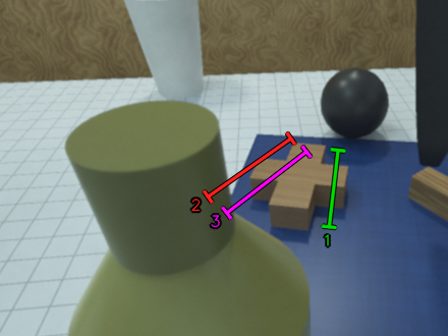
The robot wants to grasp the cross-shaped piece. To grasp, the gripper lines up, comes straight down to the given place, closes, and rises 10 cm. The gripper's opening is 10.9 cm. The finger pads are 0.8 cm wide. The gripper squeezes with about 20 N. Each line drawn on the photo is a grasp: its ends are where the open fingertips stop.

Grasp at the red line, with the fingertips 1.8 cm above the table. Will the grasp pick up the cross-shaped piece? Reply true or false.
false
